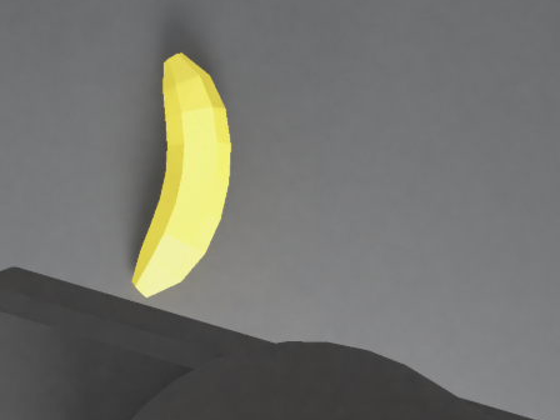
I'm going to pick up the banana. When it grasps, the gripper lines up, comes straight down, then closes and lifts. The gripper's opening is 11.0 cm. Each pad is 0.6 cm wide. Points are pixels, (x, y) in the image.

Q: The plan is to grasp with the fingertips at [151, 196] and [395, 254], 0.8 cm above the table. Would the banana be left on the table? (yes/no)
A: no
